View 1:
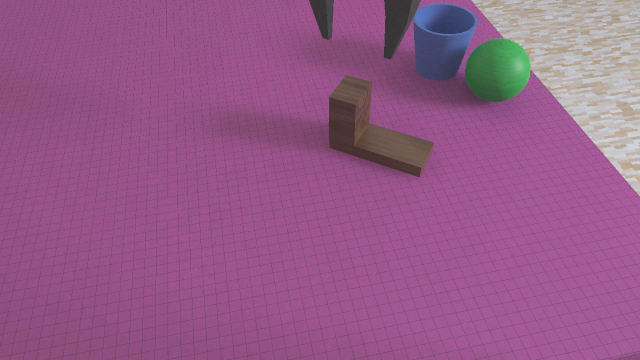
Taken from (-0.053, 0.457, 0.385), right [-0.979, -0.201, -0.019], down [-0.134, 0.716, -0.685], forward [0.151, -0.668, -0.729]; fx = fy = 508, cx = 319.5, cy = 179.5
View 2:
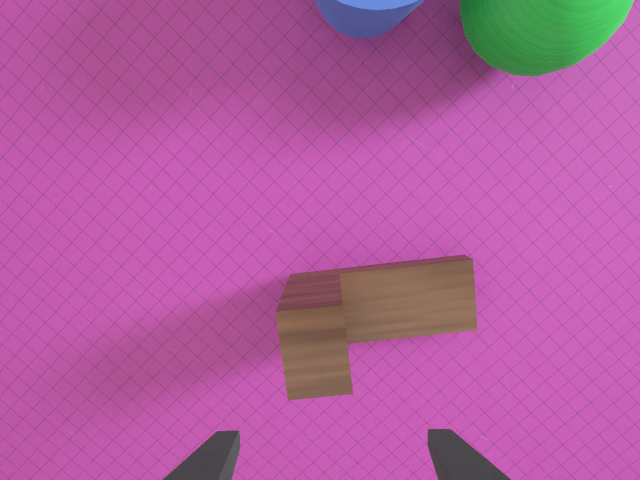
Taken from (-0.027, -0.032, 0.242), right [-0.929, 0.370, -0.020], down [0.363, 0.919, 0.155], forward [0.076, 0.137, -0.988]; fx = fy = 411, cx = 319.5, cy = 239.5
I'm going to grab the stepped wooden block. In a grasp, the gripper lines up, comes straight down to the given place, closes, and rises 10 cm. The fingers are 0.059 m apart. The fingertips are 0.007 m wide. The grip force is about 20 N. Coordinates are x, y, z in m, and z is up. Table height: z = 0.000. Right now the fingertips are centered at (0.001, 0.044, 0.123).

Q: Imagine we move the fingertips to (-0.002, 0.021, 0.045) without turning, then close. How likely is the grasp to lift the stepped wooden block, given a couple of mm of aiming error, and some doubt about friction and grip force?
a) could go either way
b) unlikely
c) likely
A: c
